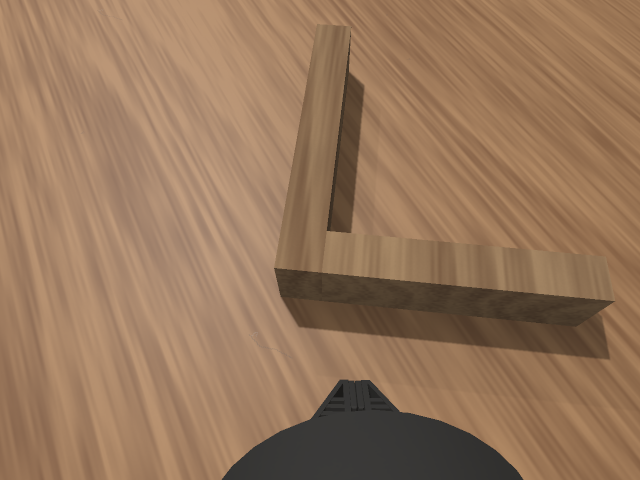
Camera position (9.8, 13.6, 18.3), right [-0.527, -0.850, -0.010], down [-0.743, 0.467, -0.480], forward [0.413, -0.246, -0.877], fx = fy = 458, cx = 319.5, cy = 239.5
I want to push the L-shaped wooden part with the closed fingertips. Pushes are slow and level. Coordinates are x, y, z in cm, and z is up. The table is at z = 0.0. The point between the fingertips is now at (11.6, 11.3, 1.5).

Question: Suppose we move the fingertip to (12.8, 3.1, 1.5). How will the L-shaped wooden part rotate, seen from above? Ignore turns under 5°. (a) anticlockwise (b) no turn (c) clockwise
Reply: a

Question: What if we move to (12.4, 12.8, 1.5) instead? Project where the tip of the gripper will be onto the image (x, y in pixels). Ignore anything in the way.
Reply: (305, 407)

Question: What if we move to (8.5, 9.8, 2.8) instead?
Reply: (453, 456)
